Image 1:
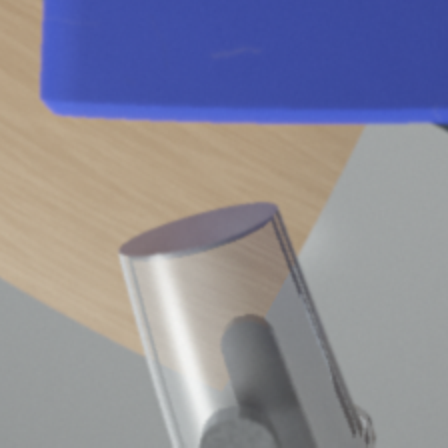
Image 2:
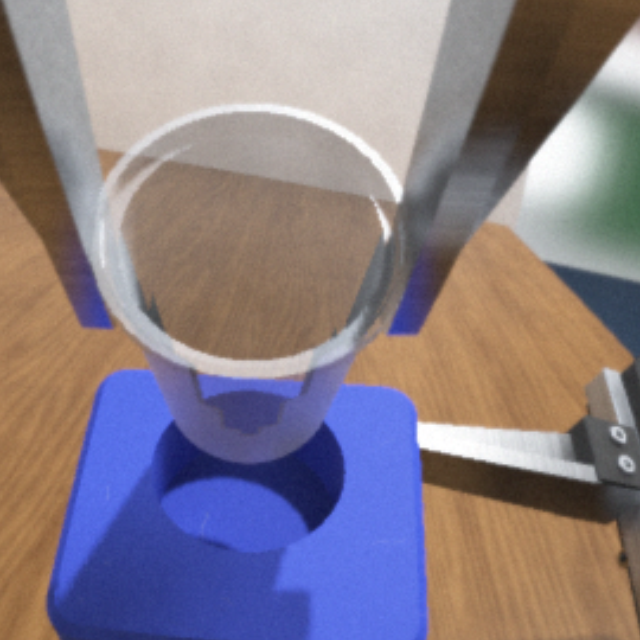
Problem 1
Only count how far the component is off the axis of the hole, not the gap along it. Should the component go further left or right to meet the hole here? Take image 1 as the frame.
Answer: right

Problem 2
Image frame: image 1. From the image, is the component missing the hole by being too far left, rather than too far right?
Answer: Yes

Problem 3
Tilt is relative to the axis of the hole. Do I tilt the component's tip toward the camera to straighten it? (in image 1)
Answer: Yes.

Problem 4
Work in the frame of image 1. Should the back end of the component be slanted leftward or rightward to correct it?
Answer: It should be slanted leftward.

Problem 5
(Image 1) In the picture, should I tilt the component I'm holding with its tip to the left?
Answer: No
